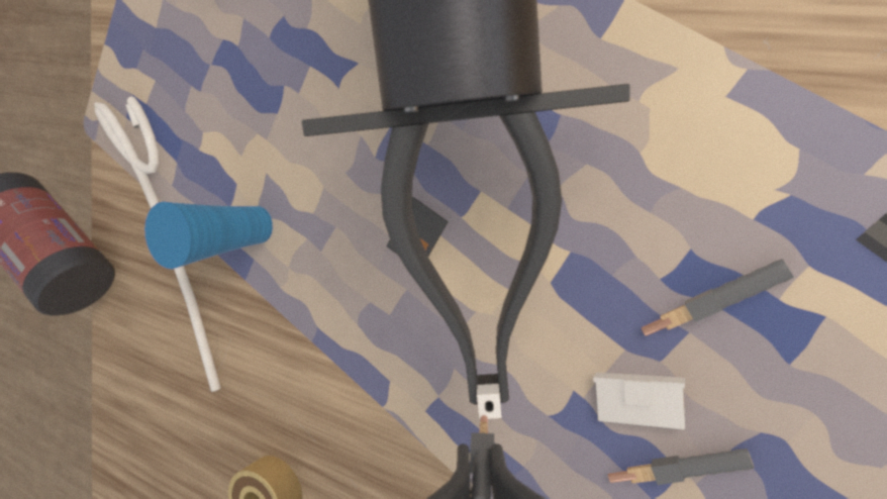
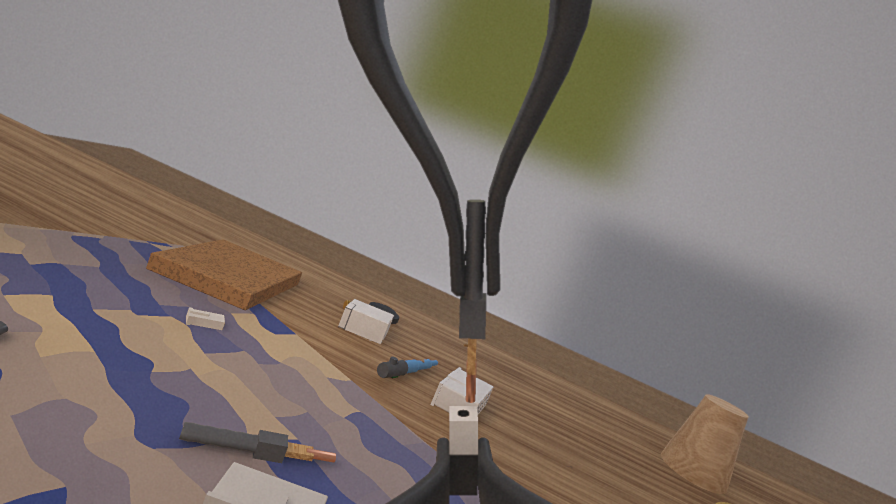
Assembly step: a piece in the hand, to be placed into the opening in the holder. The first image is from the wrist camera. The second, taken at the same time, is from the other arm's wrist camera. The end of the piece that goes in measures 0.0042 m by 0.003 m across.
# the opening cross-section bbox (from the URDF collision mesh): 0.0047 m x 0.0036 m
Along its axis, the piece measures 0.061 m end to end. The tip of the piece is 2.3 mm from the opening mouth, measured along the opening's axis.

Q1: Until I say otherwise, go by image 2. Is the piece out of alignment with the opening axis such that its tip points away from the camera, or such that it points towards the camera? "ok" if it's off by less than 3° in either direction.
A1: ok
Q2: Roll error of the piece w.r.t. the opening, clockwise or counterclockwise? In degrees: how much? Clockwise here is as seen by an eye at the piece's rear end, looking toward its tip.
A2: 4° clockwise
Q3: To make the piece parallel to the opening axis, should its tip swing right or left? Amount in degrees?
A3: 1° right
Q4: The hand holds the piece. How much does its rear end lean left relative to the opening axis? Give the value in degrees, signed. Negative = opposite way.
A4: -1
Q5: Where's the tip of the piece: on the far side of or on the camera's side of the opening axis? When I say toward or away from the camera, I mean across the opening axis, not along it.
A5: Far side
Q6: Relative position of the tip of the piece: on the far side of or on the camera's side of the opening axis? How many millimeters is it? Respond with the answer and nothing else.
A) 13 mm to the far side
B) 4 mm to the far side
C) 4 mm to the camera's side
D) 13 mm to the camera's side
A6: B
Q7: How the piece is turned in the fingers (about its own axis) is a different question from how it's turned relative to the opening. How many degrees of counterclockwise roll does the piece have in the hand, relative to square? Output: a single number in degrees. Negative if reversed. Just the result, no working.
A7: 0
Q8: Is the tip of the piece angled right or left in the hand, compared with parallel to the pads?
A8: Left
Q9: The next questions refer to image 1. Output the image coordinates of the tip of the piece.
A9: [484, 420]
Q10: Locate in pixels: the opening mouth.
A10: [489, 406]
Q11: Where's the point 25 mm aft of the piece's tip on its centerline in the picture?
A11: [482, 450]
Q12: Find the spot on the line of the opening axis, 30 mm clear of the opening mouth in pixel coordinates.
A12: [490, 442]
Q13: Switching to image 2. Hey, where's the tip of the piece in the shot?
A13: [470, 399]
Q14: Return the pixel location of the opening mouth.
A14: [463, 413]
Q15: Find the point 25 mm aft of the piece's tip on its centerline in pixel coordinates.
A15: [472, 321]
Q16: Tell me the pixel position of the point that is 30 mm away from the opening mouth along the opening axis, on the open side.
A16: [463, 316]
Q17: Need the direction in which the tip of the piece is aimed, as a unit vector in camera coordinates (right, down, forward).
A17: [-0.02, 0.98, 0.19]
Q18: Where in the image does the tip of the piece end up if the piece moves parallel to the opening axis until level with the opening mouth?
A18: [470, 406]
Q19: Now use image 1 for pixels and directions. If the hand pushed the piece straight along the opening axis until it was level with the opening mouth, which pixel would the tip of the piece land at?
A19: [484, 417]
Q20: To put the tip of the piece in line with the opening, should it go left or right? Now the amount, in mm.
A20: 2 mm right
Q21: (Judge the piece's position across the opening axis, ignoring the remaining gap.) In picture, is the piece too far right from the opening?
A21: No
